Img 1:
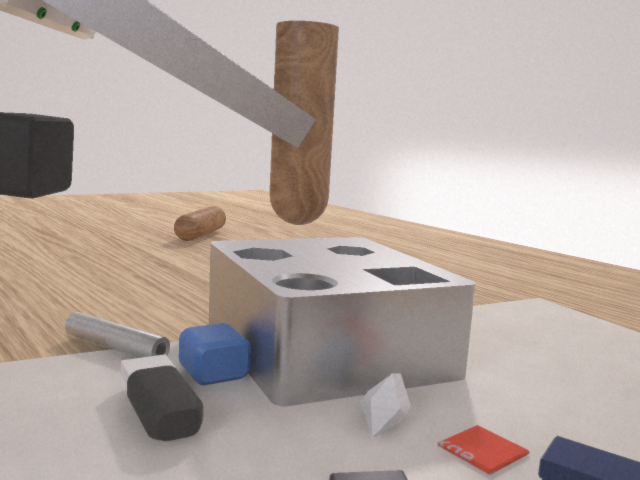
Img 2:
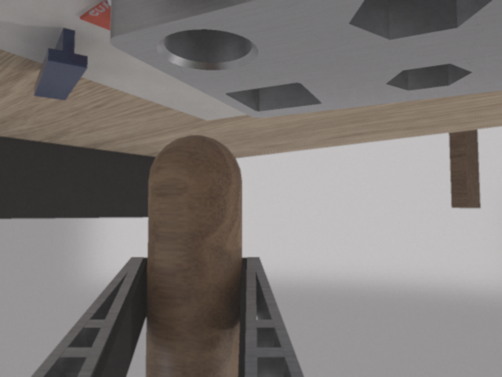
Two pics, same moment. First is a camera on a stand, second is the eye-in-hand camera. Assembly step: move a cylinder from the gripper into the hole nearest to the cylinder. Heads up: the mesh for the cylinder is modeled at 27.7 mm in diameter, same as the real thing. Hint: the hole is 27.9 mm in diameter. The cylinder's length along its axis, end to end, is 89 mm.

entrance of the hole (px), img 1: (304, 281)
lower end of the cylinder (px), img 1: (297, 224)
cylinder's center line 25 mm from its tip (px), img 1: (300, 170)
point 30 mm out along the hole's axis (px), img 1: (308, 219)
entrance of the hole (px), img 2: (208, 52)
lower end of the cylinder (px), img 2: (196, 136)
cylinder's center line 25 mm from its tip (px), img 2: (196, 219)
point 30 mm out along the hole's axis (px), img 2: (207, 145)
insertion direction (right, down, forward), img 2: [0.00, -1.00, 0.07]
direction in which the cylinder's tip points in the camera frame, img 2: [0.00, -1.00, 0.07]
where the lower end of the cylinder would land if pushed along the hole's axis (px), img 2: (197, 46)
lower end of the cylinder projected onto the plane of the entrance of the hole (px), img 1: (294, 282)
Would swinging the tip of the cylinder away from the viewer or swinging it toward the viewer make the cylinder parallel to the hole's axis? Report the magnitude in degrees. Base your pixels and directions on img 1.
0°
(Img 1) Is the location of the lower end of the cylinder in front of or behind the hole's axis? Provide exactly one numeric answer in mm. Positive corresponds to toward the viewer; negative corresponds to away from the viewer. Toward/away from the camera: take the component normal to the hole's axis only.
+2.6
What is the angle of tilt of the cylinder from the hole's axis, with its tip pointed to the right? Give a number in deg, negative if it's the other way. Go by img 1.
0
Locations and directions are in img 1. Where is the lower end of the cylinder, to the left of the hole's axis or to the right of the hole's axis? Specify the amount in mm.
left, 4.8 mm
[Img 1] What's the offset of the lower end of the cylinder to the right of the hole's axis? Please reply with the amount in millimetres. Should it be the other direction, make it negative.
-4.8
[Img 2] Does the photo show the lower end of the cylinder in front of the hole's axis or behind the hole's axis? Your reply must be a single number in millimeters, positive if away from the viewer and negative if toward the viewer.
-4.3
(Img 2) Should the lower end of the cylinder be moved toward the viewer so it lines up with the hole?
no
